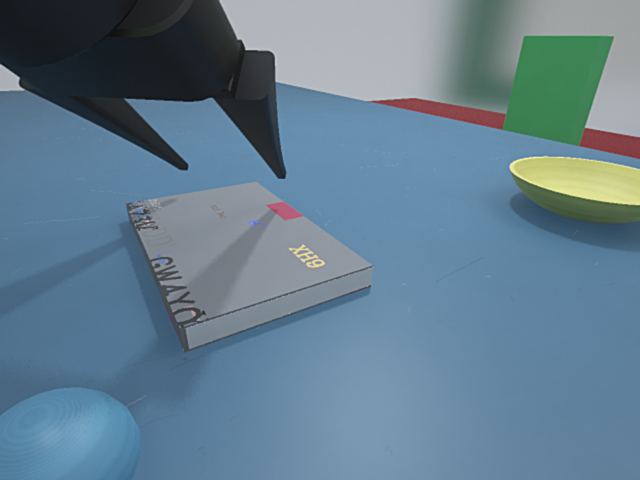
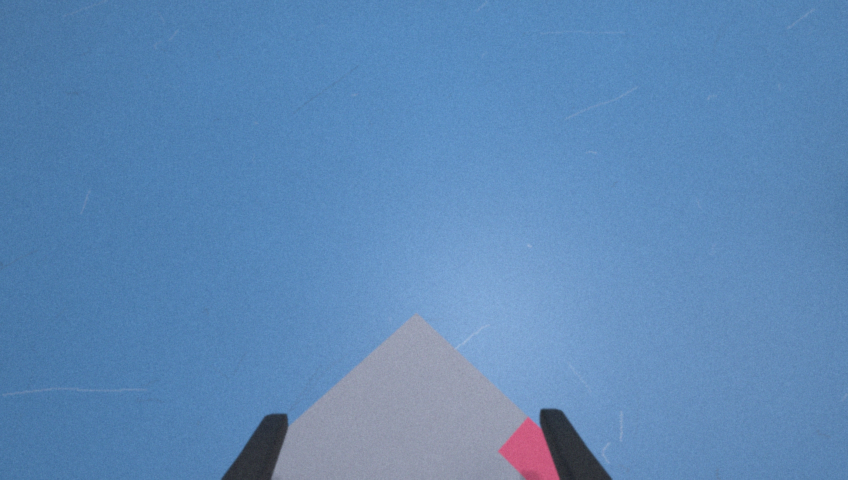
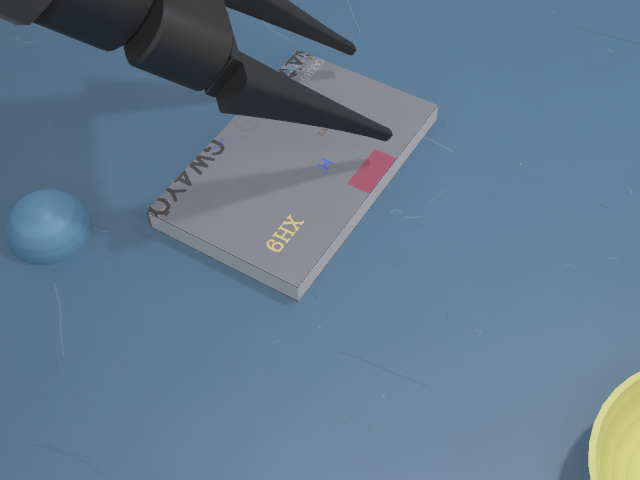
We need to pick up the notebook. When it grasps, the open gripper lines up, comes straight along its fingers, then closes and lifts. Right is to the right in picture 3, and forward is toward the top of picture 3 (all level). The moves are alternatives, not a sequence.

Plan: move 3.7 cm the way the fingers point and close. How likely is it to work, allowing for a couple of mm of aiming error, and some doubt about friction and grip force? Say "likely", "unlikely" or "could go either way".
unlikely

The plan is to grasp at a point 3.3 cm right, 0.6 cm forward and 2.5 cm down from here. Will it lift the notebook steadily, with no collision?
No
